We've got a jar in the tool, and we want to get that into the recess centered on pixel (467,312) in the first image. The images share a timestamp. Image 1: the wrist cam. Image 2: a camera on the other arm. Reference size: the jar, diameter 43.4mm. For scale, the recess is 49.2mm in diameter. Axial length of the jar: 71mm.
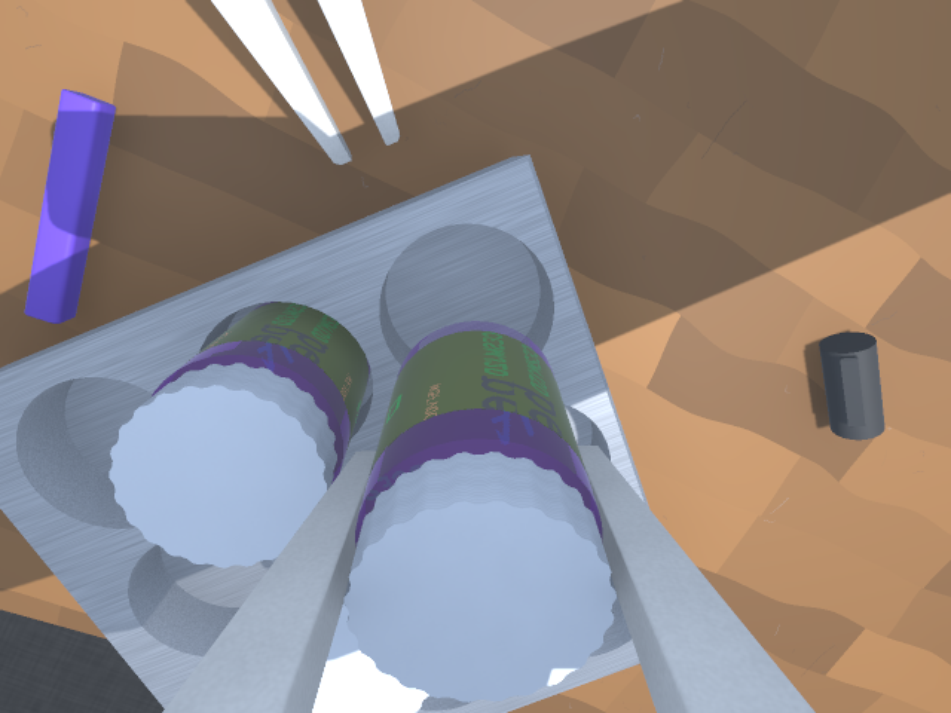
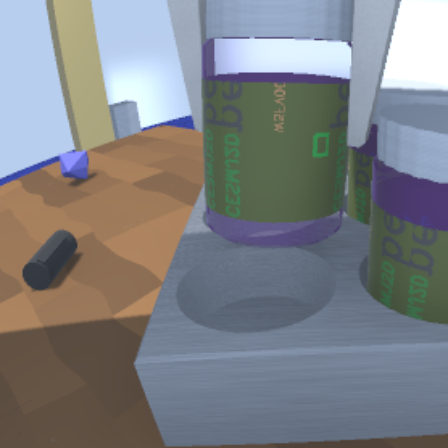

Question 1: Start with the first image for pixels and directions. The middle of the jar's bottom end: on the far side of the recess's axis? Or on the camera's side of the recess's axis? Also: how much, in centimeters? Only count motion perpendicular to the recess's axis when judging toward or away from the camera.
Far side, 1.98 cm
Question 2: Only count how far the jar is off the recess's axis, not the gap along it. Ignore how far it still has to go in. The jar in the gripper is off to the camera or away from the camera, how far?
Away from the camera, 19.8 mm.
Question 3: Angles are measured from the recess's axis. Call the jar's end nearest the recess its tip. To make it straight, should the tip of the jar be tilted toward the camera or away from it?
The tip should be tilted 4° away from the camera.
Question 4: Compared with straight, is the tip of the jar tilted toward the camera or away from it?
The tip is tilted 4° toward the camera.
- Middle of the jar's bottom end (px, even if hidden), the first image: (475, 393)
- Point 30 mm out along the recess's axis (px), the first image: (475, 346)
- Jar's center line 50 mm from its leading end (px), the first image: (478, 516)
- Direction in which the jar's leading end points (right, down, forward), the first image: [-0.02, -0.38, 0.92]
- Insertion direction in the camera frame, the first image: [-0.08, -0.31, 0.95]
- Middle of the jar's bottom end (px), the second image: (274, 223)
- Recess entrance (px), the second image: (255, 282)
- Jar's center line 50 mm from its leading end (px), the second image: (278, 68)
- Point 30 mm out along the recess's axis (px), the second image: (246, 189)
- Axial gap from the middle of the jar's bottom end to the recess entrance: 1.06 cm
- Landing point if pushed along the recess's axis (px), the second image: (276, 251)
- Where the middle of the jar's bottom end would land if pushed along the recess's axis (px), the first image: (473, 378)
